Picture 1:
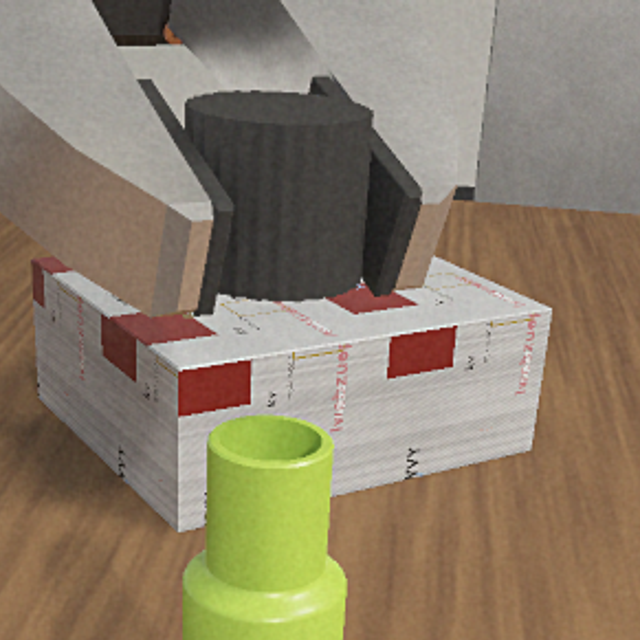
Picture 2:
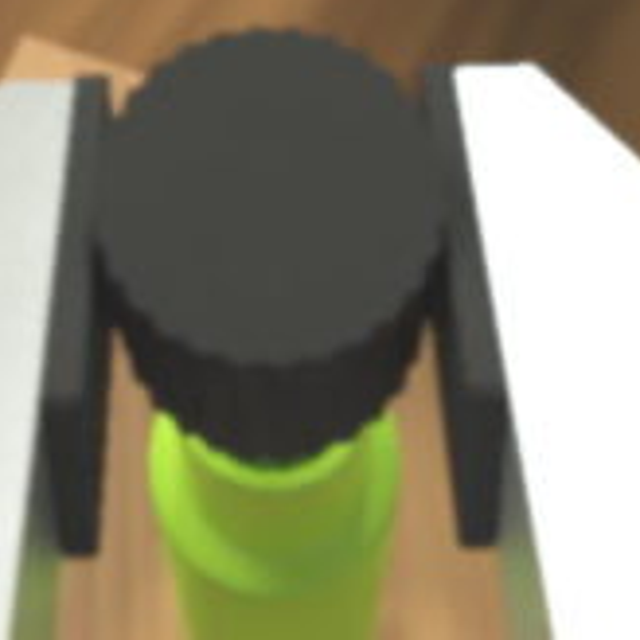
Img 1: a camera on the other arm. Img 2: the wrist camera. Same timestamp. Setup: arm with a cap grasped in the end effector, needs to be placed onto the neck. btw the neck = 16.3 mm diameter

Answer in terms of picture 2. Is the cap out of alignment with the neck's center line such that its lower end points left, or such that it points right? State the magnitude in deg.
0°
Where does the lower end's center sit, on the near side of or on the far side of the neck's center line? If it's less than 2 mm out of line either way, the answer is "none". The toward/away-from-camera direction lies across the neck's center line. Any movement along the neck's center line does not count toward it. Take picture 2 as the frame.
none
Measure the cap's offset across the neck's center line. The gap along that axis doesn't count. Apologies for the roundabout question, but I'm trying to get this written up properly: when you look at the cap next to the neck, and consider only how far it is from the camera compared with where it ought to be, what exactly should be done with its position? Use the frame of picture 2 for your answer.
Move it farther from the camera
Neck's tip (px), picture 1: (270, 438)
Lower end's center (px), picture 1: (272, 274)
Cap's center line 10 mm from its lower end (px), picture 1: (276, 190)
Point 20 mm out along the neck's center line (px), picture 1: (277, 287)
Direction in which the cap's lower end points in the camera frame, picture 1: [-0.06, 0.88, 0.47]
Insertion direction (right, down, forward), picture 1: [-0.06, 0.88, 0.47]
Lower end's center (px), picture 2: (271, 300)
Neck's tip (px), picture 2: (272, 383)
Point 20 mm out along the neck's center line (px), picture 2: (269, 291)
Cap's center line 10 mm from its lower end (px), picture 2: (270, 244)
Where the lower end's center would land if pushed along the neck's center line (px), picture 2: (274, 398)
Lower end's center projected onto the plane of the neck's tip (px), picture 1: (266, 435)
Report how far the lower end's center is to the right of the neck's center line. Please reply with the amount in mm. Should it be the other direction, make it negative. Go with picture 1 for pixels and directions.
-1
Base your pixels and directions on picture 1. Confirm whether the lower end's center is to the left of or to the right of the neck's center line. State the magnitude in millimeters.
1 mm left
